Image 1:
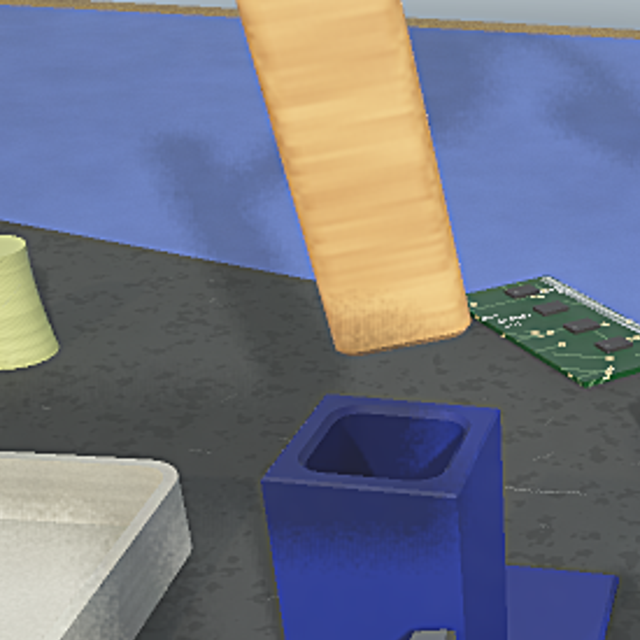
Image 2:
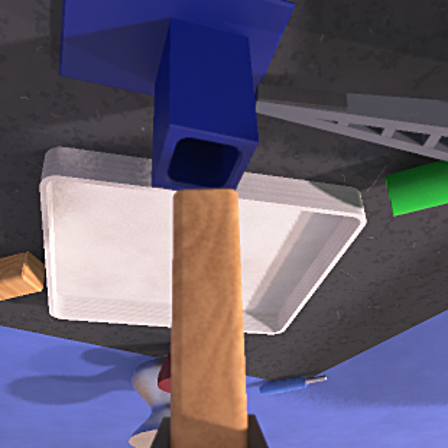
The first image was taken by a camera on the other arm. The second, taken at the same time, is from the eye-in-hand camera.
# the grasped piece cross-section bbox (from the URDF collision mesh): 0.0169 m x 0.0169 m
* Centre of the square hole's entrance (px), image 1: (386, 440)
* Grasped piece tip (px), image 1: (403, 323)
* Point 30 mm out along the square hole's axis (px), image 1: (366, 217)
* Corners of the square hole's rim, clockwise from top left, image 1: (341, 405), (470, 416), (436, 479), (296, 466)
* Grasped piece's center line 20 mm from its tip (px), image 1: (363, 164)
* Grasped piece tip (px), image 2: (206, 203)
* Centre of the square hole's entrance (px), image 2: (202, 166)
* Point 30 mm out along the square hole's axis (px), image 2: (204, 252)
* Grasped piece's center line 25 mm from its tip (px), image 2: (207, 290)
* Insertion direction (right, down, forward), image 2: [-0.03, -0.86, 0.51]
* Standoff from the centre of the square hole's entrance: 16.7 mm
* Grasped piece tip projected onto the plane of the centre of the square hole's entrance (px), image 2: (204, 157)
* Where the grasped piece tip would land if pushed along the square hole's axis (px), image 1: (412, 442)
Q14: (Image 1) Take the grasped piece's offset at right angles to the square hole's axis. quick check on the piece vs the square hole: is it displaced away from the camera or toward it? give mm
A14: toward the camera, 0.8 mm
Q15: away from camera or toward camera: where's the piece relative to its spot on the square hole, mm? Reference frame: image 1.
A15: toward camera, 0.8 mm
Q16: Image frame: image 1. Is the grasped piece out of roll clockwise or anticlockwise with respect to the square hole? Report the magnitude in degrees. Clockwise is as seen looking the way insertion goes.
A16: 17.7° anticlockwise
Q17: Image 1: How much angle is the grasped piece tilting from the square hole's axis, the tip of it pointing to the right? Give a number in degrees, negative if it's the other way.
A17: +9.3
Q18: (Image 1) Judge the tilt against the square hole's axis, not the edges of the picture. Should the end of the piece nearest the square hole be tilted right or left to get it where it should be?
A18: left
